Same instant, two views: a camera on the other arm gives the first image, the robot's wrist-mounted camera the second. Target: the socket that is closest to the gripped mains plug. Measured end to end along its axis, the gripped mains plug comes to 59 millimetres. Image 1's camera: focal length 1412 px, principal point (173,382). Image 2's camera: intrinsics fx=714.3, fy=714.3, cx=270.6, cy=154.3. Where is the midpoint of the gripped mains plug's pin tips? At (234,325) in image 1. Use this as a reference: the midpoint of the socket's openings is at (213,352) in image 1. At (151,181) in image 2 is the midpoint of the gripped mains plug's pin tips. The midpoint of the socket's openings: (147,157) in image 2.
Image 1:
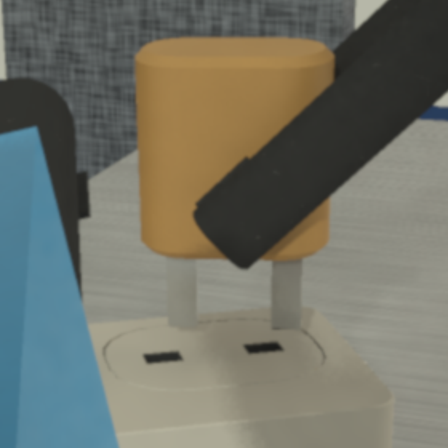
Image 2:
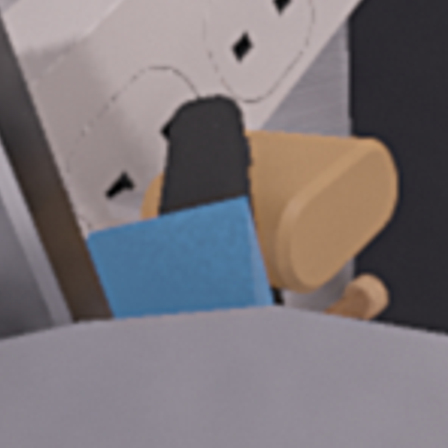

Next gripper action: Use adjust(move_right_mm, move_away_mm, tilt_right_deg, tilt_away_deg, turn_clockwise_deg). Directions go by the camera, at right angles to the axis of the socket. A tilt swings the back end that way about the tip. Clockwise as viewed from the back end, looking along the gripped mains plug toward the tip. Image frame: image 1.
adjust(-4.6, -3.3, 0, 2, -19)
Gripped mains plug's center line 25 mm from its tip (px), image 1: (234,214)
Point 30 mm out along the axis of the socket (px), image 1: (212,216)
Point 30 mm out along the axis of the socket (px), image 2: (233,174)
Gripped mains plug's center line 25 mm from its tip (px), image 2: (222,193)
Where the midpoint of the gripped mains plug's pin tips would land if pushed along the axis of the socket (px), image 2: (139,178)
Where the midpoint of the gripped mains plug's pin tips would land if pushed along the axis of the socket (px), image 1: (234,346)
